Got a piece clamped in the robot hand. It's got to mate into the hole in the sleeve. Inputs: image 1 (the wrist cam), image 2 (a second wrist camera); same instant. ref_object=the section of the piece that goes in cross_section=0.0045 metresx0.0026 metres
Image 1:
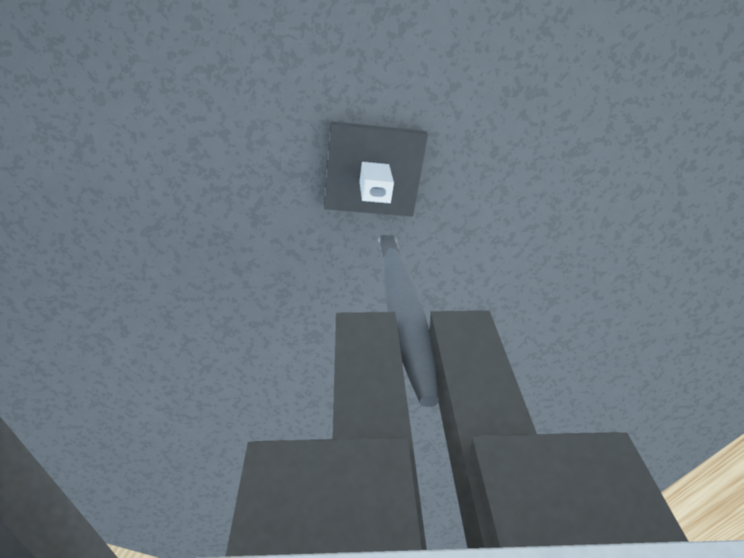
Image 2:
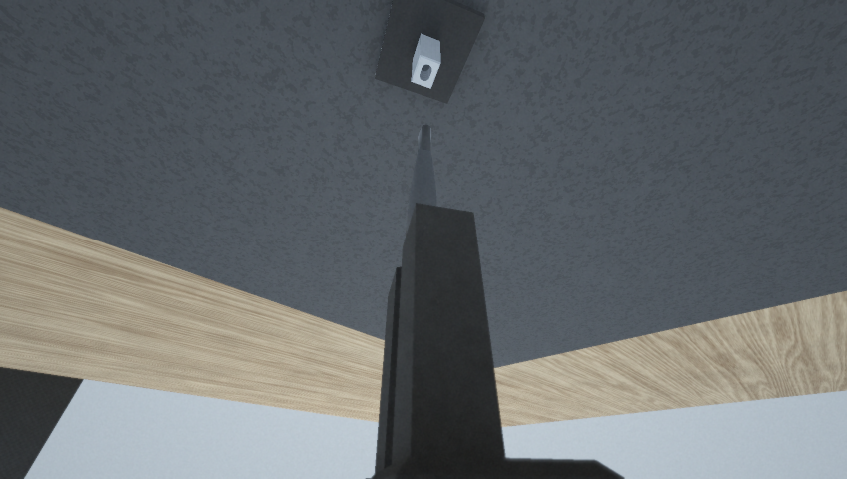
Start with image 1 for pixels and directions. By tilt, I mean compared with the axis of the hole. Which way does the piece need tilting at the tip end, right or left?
Right

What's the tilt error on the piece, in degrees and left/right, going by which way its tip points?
2° left

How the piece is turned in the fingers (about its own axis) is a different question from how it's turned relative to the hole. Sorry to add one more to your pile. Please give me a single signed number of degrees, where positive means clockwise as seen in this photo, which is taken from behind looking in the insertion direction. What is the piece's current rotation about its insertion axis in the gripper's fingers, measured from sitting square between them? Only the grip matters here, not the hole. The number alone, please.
8

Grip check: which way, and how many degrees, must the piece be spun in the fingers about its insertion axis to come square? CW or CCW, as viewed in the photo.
CCW 8°

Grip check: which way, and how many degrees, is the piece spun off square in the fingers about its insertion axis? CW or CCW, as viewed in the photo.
CW 8°
